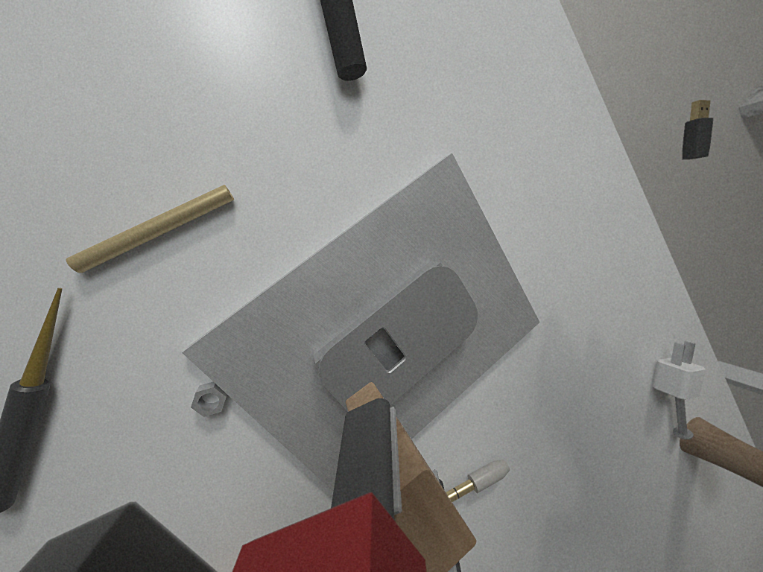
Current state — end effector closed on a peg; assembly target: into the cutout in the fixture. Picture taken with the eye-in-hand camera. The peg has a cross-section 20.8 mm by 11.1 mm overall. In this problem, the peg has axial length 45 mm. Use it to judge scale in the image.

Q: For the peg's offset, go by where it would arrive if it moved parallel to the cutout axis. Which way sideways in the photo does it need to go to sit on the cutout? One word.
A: right
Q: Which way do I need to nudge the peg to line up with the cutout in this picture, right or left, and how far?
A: Right, 19.2 mm
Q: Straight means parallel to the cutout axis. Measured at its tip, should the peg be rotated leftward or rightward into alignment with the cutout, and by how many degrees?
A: Leftward, 3.0°
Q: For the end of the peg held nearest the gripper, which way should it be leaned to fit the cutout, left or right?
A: right
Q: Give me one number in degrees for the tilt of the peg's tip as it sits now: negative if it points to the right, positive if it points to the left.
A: -3.0°
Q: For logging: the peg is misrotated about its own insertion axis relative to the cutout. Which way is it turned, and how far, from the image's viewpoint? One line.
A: clockwise 4.7 degrees
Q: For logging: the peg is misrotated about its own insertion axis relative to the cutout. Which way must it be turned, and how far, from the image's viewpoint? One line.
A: counterclockwise 4.7 degrees
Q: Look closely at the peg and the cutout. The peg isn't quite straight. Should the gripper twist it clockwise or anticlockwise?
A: anticlockwise
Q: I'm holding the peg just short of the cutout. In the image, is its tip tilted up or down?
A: Down
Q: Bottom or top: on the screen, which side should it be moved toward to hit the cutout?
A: top
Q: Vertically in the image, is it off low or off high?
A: Low
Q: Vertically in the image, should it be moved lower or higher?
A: Higher
